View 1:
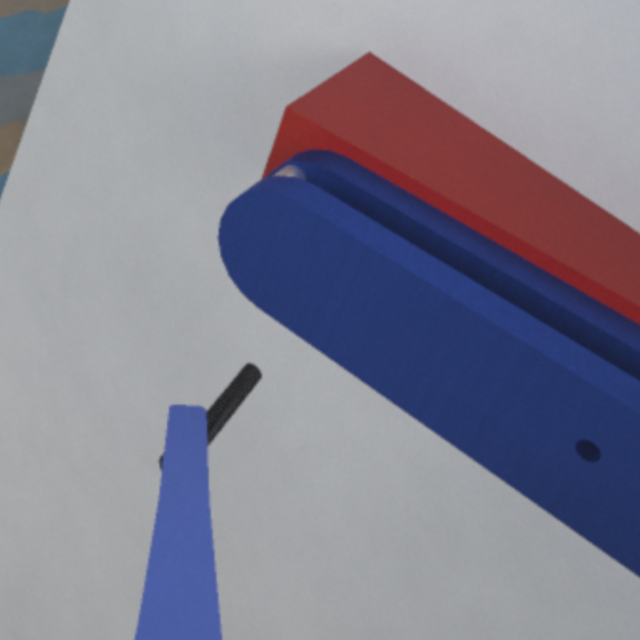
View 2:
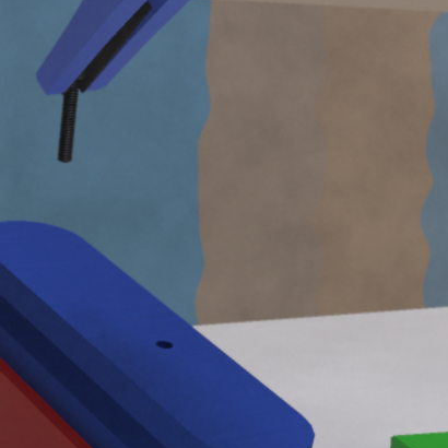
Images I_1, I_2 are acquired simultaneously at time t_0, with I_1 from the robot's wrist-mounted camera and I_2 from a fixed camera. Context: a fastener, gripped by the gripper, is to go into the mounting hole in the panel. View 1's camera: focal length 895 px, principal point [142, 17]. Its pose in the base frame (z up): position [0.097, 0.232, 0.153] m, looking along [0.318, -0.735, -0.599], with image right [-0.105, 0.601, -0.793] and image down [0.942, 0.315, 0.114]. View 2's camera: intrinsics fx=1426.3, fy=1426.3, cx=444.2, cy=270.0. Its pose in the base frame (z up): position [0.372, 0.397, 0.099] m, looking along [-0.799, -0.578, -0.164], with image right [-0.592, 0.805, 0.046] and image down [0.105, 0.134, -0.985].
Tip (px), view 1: [253, 371]
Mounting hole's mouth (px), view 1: [588, 450]
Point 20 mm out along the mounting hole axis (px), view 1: [549, 550]
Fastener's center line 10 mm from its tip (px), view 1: [216, 417]
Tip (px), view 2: [64, 160]
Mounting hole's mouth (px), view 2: [164, 344]
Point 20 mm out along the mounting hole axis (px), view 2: [181, 249]
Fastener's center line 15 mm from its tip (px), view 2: [71, 91]
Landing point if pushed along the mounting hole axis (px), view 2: [49, 260]
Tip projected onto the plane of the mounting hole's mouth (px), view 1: [325, 296]
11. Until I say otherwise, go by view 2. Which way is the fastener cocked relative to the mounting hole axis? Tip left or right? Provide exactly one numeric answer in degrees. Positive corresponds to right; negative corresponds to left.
2
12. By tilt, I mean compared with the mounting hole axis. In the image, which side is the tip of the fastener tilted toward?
Right
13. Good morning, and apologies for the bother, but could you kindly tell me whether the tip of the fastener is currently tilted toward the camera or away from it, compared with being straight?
Away
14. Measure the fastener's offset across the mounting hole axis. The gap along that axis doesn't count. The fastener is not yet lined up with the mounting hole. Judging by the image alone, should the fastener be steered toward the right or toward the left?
Toward the right
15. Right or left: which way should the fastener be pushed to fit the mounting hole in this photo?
It should be pushed to the right.
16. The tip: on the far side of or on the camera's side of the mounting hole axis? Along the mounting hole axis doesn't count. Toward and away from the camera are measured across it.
Far side
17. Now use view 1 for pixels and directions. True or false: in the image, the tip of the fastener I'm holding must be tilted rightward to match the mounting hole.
True
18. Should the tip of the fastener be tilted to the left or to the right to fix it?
The tip should be tilted to the right.
